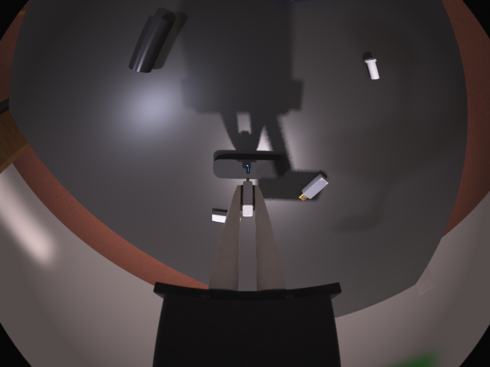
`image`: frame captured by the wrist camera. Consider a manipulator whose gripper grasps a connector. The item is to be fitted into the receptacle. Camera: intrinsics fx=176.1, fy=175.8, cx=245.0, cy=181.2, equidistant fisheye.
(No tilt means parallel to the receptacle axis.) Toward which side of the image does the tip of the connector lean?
Left
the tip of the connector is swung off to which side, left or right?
left
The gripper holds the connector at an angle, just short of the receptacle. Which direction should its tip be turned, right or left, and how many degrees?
Right, 2.5 degrees
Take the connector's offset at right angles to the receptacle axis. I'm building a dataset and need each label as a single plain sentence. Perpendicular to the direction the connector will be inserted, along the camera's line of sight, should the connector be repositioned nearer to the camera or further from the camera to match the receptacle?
It should be repositioned nearer to the camera.
